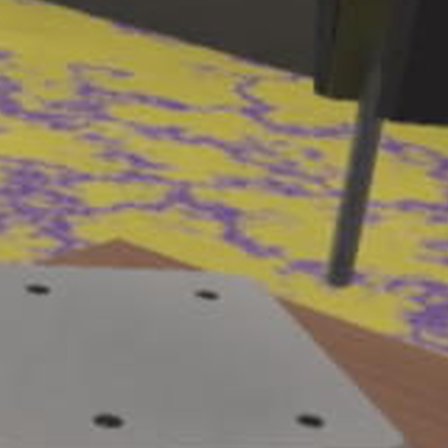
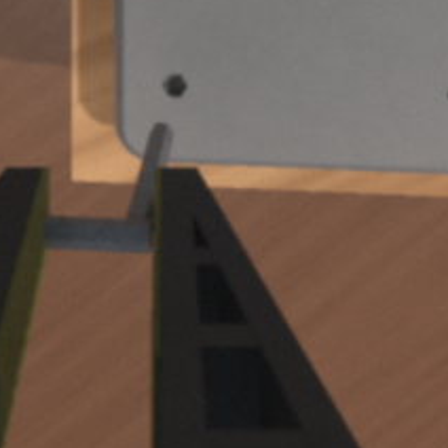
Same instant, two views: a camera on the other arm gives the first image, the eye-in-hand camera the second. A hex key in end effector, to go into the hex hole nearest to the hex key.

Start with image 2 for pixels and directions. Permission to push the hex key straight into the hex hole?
Yes. It's lined up and straight, so slide it straight in.
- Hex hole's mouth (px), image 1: (310, 420)
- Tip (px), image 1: (337, 284)
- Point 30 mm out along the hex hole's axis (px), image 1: (352, 208)
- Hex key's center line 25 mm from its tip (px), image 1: (374, 97)
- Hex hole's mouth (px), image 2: (174, 85)
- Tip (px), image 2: (162, 133)
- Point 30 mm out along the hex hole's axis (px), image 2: (154, 163)
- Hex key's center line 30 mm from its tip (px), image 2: (136, 234)
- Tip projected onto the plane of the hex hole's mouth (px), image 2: (173, 85)
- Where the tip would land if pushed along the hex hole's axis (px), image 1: (310, 420)
